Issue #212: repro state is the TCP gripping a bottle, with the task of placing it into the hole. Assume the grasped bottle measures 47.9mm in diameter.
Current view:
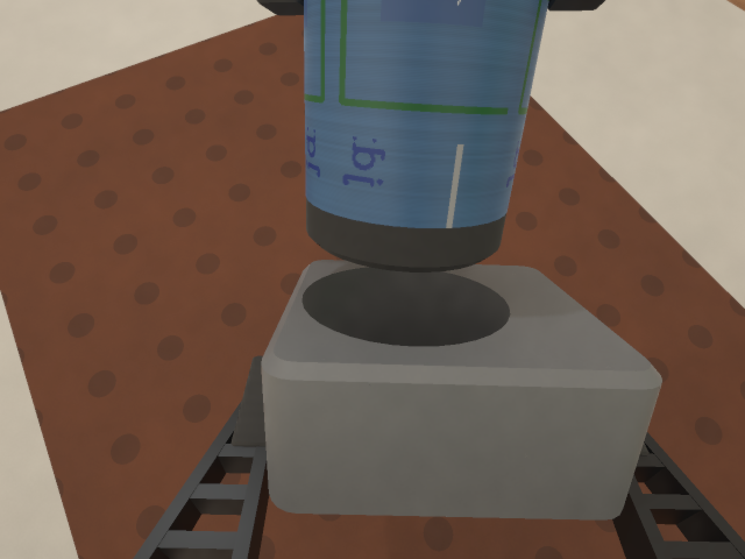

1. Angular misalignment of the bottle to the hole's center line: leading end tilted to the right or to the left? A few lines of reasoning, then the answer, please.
Leading end at (401, 236)
50 mm back along its center line: (423, 3)
If it were straight, that would be at (415, 8)
The difference has a component of 7.0 px to the right
At about 4.82 px/mm, that's 7.0 / 4.82 = 1.5 mm
Its back end leans asin(1.5 / 50) = 2° that way, so its leading end points to the left
Answer: Left
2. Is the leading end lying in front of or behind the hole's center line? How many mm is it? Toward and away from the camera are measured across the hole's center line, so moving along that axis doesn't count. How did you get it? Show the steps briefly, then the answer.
Leading end at (401, 236), hole at (404, 297)
Gap along the axis ≈ 12.5 mm
Pushed straight in, it lands at (398, 283)
Its miss has a component of 13.7 px away from the viewer
Scale that way ≈ 1.4 px/mm
Offset = 13.7 / 1.4 = 9.8 mm
Answer: Behind, 9.8 mm
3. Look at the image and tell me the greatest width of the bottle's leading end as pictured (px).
175 px
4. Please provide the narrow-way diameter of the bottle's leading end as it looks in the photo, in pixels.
58 px
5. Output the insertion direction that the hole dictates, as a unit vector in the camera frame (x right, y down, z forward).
[-0.03, 0.94, 0.33]
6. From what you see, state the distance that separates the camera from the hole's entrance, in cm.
10.1 cm
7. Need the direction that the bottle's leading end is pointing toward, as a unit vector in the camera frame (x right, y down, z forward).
[-0.05, 0.90, 0.42]
